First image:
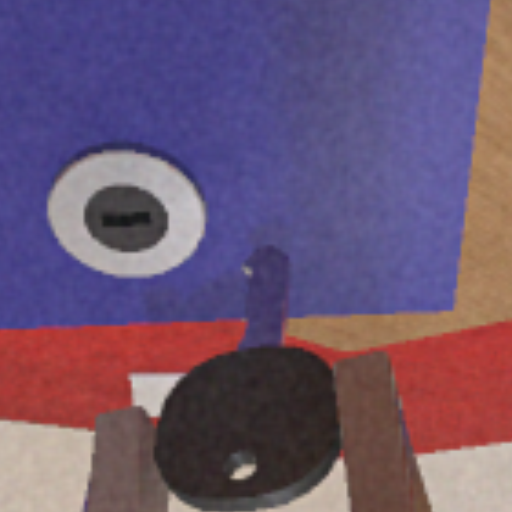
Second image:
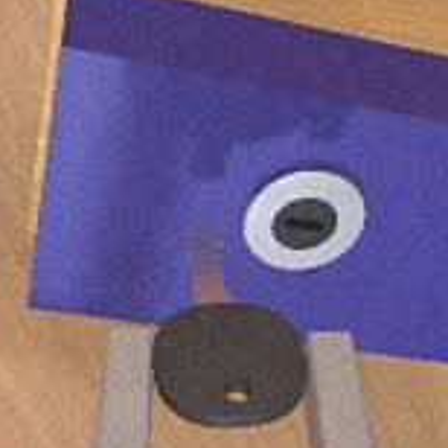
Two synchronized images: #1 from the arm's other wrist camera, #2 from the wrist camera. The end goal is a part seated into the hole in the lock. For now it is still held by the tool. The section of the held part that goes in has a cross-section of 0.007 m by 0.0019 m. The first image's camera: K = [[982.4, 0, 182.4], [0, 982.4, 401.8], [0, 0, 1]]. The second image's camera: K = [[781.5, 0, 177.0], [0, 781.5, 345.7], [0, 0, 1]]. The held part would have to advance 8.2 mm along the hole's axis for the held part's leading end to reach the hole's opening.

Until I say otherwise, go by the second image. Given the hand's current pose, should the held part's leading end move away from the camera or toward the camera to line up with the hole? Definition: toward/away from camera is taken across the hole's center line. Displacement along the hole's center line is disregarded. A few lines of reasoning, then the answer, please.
The second image: tip at [201, 232], hole at [304, 224]
The first image: tip at [267, 250], hole at [126, 219]
Let g be the gap along the axis, d the offset away from the second image's camera, and s the offset to the right in the second image
s ≈ -19.1 mm
In the second image it looks -3.3 mm out along the axis: 0.65 g + 0.76 d + 0.07 s = -3.3
In the first image it looks 0.9 mm out along the axis: 0.64 g - 0.57 d + 0.51 s = 0.9
Solving: g = 8.1 mm, d = -9.5 mm
=> Away

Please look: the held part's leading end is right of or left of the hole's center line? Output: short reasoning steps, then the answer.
Tip at [201, 232], hole at [304, 224]
Gap along the axis ≈ 8.2 mm
Pushed straight in, it lands at [199, 205]
Its miss has a component of 100.6 px left
Scale that way ≈ 5.26 px/mm
Offset = 100.6 / 5.26 = 19.1 mm
=> Left

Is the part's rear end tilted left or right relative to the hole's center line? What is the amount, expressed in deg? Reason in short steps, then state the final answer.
Tip at [201, 232]
30 mm back along its center line: [227, 354]
If it were straight, that would be at [214, 356]
The difference has a component of 13.5 px right
At about 6.42 px/mm, that's 13.5 / 6.42 = 2.1 mm
Its rear end leans asin(2.1 / 30) = 4° that way, so its tip points left
=> Right, 4°

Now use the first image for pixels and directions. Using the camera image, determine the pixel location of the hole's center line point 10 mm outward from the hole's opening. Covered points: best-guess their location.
[119, 264]

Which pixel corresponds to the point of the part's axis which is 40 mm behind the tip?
[242, 482]

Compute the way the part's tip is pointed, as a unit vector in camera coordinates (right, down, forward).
[0.13, -0.78, 0.62]

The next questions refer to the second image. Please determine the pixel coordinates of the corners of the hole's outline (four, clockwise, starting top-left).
[288, 216], [324, 222], [320, 232], [284, 226]

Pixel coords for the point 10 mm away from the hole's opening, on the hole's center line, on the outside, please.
[312, 258]

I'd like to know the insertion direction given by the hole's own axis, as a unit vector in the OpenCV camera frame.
[-0.04, -0.74, 0.67]

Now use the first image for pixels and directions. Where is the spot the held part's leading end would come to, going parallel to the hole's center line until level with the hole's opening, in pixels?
[267, 214]
